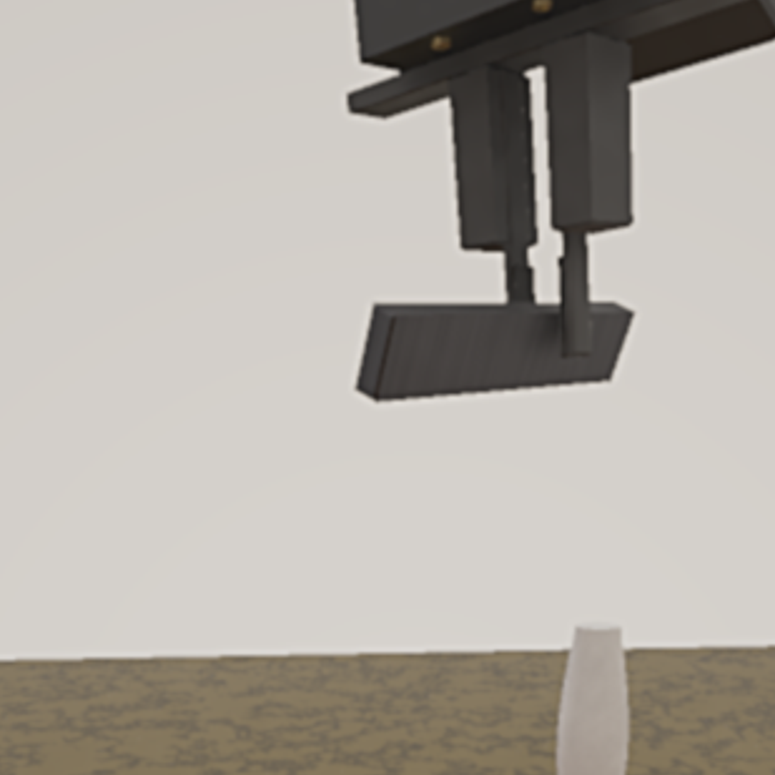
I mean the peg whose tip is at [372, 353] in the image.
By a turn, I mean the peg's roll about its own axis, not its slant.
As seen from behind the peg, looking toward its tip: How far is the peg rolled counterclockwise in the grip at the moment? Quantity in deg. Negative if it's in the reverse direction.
27

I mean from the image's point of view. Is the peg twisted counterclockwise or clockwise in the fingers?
clockwise
